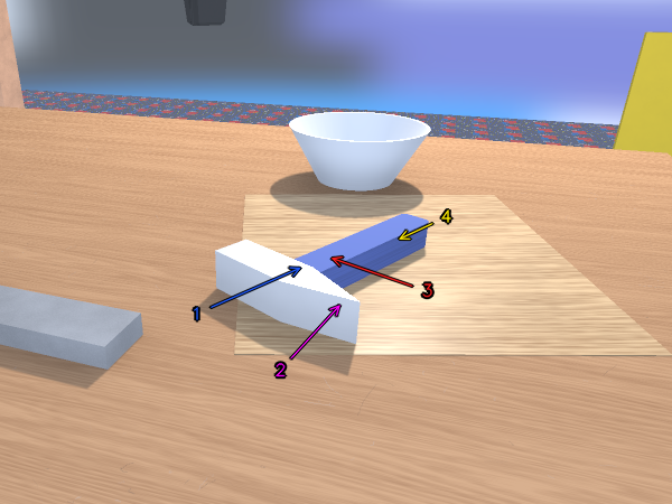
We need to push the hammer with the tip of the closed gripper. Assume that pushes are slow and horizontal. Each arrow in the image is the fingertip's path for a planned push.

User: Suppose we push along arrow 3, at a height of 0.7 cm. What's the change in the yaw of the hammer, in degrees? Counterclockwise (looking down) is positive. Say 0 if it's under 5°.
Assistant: 27
